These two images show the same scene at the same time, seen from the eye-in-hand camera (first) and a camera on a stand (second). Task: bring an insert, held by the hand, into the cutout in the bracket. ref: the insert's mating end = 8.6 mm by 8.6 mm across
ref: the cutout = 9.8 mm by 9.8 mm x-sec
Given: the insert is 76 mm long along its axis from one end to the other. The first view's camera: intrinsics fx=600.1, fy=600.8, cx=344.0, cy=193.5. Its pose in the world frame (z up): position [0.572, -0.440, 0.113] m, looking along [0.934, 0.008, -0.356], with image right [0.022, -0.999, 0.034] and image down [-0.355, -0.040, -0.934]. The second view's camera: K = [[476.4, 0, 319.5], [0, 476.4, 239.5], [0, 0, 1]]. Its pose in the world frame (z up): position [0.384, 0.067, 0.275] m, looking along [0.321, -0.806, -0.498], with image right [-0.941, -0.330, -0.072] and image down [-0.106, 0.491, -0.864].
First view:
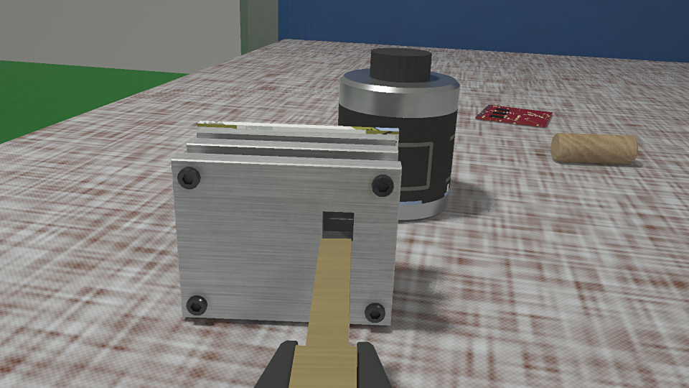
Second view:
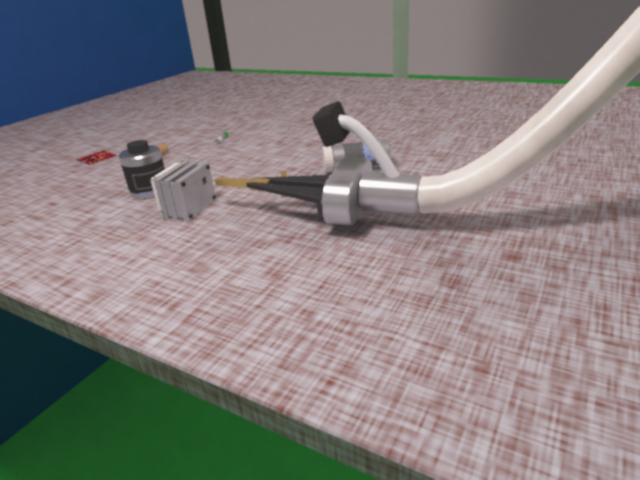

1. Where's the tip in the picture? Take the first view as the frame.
(335, 251)

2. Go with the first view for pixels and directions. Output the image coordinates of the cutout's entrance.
(337, 226)

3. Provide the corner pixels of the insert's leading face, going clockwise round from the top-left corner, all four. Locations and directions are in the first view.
(320, 237), (351, 238), (350, 265), (320, 265)

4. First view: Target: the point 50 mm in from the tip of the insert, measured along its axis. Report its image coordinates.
(327, 360)

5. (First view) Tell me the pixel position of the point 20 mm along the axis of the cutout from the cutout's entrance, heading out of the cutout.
(335, 255)

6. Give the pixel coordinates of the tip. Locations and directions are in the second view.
(216, 181)

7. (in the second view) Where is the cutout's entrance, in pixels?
(204, 180)

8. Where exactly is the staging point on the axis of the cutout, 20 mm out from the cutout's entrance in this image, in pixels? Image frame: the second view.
(217, 181)

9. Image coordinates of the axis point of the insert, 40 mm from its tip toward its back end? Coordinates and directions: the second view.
(243, 183)

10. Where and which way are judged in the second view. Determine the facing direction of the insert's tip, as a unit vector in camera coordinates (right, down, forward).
[-0.94, -0.11, 0.32]

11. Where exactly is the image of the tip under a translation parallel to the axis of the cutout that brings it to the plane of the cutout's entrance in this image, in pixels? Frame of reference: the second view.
(204, 180)

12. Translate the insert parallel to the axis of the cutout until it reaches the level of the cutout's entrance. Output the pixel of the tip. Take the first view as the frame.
(337, 224)

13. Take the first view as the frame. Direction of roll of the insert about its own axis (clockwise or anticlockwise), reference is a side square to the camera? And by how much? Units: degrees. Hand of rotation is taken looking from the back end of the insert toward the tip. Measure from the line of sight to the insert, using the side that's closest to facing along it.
anticlockwise, 4 deg
